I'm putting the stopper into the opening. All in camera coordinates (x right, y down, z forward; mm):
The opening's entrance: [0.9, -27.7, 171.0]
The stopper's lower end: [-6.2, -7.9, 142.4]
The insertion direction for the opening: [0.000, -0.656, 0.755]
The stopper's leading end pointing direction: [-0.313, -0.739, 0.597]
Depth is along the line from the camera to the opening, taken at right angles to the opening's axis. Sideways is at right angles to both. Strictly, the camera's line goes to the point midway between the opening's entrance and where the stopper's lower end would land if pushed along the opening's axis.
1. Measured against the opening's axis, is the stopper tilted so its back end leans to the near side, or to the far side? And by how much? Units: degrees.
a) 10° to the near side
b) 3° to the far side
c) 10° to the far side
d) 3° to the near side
c
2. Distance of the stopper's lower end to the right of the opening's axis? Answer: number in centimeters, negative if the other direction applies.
-0.72
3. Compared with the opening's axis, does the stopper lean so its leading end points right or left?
left
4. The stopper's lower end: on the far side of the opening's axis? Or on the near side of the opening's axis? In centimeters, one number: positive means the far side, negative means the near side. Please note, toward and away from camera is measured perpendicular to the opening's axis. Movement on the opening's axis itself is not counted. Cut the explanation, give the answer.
-0.37
